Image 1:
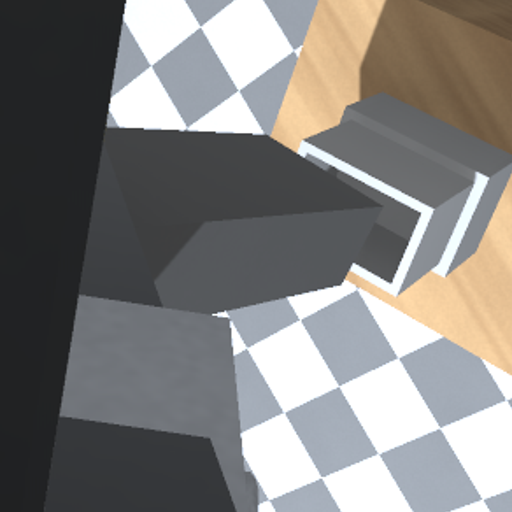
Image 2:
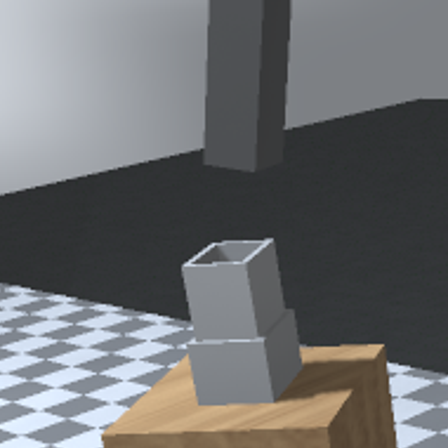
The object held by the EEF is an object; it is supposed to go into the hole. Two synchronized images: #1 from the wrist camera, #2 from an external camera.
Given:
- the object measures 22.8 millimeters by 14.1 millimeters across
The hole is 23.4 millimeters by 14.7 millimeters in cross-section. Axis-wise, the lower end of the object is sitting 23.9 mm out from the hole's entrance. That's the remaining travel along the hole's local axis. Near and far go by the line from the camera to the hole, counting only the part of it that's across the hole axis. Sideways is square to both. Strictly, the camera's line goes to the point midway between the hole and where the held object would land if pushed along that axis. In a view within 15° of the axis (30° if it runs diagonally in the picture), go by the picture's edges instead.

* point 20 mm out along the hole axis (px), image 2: [216, 179]
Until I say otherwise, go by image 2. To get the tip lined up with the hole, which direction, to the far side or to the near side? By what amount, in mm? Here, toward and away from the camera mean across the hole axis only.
far side, 2.9 mm
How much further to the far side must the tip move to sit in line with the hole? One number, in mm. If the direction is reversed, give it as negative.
2.9
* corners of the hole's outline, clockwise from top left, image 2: [189, 264], [216, 243], [266, 241], [241, 261]
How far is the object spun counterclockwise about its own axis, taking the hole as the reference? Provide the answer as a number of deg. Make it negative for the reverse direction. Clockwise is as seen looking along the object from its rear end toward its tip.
-2
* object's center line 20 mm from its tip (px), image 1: [242, 212]
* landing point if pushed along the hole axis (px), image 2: [258, 251]
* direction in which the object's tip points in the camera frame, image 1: [0.53, 0.01, 0.85]
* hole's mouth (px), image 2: [228, 252]
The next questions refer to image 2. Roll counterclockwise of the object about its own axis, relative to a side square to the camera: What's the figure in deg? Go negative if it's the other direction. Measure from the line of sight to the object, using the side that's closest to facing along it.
-19
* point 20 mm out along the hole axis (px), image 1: [296, 247]
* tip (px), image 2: [244, 163]
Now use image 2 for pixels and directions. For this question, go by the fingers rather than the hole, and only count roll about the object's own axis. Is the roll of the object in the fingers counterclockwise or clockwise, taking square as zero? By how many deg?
clockwise, 9 degrees
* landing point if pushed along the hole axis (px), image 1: [365, 175]
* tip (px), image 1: [303, 208]
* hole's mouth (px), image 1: [348, 217]
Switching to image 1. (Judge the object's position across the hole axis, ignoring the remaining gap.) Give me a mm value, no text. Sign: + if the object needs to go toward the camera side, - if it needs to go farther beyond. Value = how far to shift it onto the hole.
-7.0
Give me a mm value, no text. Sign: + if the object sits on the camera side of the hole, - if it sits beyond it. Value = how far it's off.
7.0
